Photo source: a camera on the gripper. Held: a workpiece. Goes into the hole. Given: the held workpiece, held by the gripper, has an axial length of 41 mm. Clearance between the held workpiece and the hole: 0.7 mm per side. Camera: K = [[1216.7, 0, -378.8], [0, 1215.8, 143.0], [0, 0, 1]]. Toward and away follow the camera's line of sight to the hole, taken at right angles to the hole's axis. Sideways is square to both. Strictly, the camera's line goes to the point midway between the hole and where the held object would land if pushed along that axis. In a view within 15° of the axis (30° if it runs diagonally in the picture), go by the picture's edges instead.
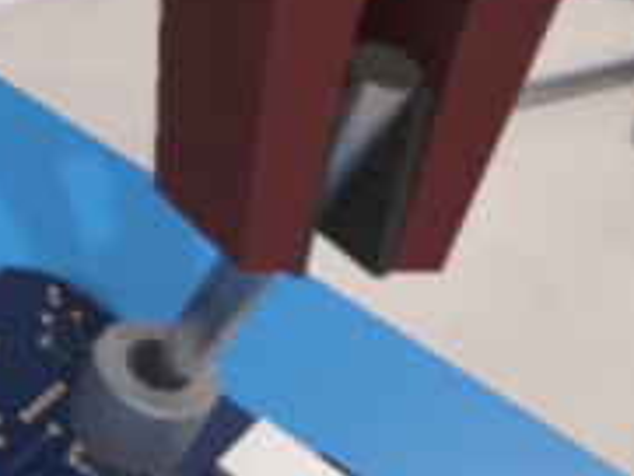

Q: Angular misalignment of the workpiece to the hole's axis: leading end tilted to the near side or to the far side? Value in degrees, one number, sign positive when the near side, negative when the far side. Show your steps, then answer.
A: If it were straight, the workpiece would be seen about 42° from end-on
It's seen about 40° from end-on
Its back end leans 42 - 40 = 2° to the near side, so its leading end points to the far side
Answer: -2

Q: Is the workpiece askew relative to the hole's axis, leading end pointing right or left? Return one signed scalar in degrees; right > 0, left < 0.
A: -4
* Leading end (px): (176,367)
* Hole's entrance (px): (158,364)
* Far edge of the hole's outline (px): (170,343)
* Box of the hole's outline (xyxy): [125, 338, 192, 391]
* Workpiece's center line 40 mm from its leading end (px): (375,80)
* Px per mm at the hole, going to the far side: 7.5
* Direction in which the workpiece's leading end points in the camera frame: [-0.03, 0.67, 0.74]
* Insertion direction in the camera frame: [0.00, 0.72, 0.70]
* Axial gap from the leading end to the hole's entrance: 0.3 mm
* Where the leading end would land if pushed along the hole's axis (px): (175,368)
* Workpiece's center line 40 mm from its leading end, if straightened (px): (344,57)
